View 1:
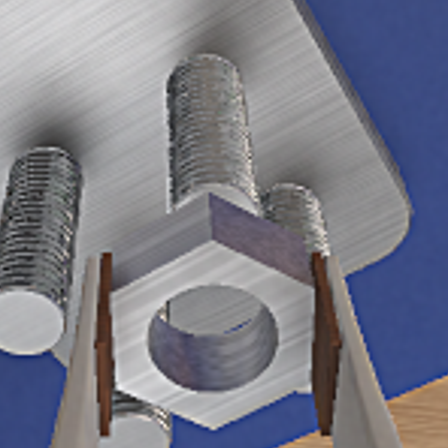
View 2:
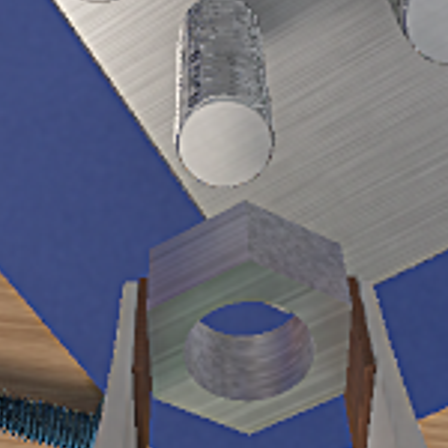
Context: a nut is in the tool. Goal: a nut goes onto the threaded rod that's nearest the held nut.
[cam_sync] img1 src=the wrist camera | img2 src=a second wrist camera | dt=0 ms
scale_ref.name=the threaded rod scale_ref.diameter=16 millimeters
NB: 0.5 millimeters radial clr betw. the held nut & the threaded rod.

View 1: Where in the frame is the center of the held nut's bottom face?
[208, 285]
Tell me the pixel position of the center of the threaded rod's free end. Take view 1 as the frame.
[215, 225]
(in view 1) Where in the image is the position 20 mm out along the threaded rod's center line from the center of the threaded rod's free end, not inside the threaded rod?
[220, 297]
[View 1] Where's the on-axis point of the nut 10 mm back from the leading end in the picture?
[211, 325]
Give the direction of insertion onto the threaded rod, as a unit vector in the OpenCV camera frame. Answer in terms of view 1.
[-0.01, -0.61, 0.80]
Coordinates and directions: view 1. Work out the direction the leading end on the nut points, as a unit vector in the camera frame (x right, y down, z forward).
[0.00, -0.54, 0.84]
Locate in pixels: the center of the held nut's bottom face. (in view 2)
[245, 289]
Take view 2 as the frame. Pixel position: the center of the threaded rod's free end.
[225, 145]
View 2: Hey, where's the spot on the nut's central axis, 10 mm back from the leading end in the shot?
[248, 335]
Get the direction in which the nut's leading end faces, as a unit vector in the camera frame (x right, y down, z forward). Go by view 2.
[-0.01, -0.64, 0.77]
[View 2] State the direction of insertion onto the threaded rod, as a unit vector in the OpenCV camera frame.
[0.00, -0.58, 0.82]
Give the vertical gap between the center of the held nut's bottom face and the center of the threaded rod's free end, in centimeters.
2.87
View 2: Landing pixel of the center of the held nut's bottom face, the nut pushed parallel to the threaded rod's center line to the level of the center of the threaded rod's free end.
[238, 193]
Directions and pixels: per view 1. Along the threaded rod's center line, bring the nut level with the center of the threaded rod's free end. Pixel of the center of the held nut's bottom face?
[202, 181]
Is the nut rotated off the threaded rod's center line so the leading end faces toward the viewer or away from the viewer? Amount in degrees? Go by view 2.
4.6° toward
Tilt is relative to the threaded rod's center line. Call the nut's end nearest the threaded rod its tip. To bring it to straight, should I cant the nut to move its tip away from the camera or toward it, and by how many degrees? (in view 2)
Tip away from the camera, 4.6°
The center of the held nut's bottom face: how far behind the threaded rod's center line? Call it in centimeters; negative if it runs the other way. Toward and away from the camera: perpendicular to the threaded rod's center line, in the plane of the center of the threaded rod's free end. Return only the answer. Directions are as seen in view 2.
0.86
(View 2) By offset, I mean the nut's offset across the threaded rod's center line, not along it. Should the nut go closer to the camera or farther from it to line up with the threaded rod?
Closer
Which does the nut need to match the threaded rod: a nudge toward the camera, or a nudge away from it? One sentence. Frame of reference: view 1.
It needs a nudge away from the camera.
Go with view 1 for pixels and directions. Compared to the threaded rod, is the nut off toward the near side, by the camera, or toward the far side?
Toward the near side, 8.6 mm.
